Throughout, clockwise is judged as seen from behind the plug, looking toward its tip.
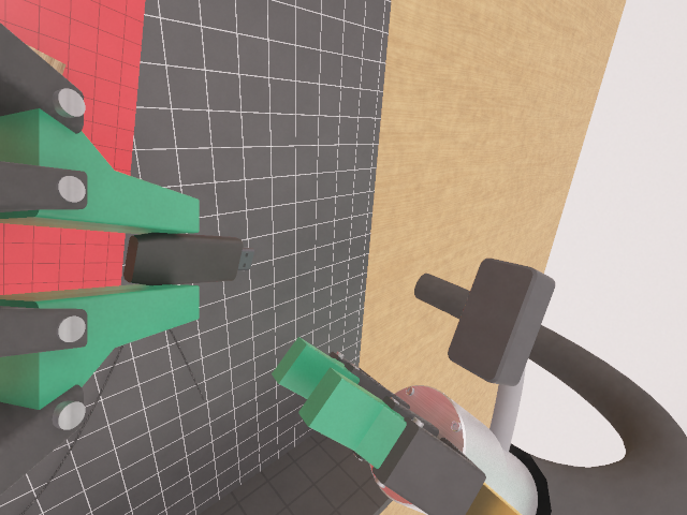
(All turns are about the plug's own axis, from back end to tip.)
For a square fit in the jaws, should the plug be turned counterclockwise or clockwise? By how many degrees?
Counterclockwise, 19 degrees
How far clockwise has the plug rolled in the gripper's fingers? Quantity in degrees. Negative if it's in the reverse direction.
19
